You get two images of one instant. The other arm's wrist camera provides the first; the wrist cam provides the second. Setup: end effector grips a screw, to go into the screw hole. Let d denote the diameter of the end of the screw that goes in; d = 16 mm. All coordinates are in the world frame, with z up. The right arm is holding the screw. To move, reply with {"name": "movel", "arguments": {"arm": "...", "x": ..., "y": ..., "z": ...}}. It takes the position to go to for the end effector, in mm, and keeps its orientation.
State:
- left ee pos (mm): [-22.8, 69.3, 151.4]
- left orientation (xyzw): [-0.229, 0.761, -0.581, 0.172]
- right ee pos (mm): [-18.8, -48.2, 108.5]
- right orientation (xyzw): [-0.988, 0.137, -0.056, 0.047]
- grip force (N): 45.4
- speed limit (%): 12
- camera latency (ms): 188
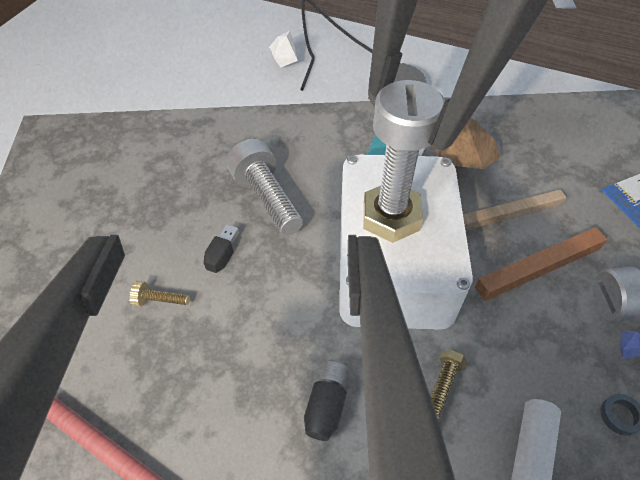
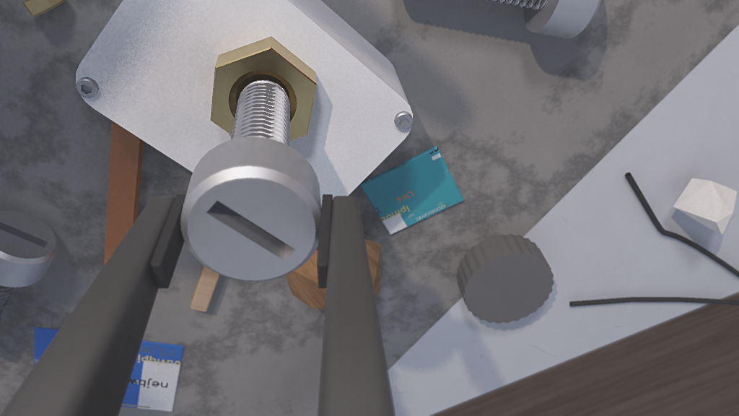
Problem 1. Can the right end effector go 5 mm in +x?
{"name": "movel", "arguments": {"arm": "right", "x": -13.8, "y": -48.2, "z": 108.5}}
